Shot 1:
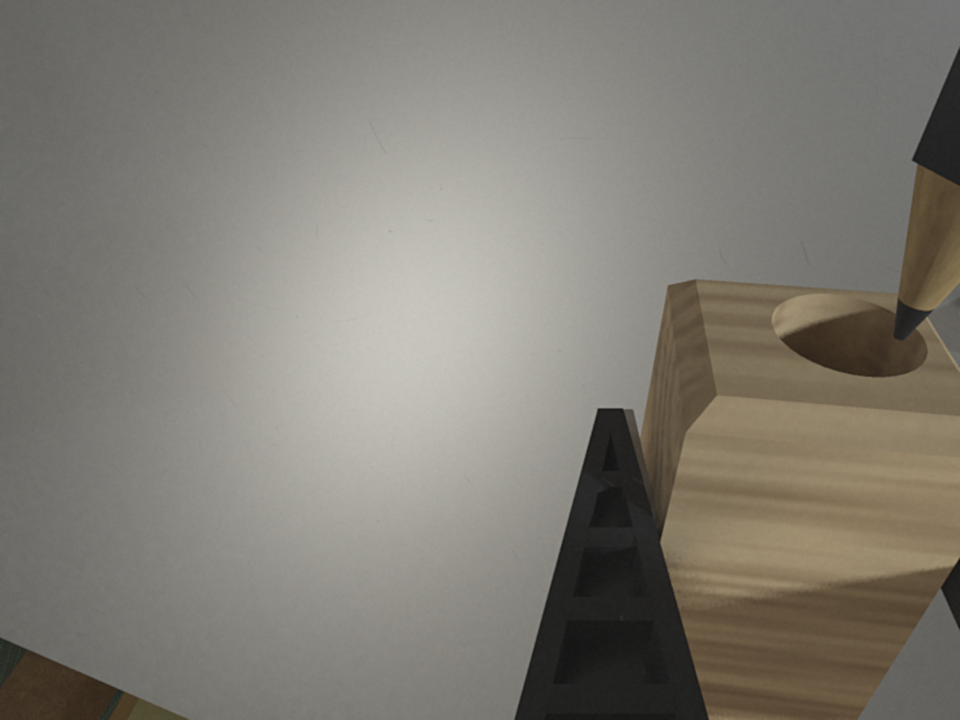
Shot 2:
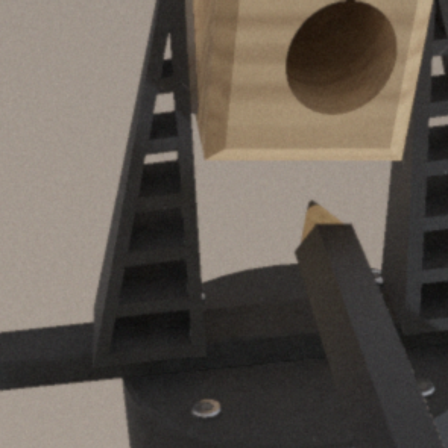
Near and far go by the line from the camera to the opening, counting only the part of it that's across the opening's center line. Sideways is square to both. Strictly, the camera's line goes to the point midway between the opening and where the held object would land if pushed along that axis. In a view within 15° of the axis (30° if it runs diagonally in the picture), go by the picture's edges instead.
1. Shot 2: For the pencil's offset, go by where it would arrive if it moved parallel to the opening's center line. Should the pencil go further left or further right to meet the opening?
right

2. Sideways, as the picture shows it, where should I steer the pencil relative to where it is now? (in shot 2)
Further right

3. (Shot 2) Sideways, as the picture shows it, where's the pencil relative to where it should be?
Too far left

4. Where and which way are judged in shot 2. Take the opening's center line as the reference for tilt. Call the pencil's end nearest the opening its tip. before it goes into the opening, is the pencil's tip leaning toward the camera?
yes

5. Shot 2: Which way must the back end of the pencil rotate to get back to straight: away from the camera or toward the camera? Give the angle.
Toward the camera, 3°

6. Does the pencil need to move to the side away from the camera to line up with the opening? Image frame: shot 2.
No

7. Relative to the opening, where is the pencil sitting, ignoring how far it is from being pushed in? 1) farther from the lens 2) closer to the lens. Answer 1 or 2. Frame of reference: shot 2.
1

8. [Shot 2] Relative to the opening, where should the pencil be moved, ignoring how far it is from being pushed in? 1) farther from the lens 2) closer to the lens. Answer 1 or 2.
2
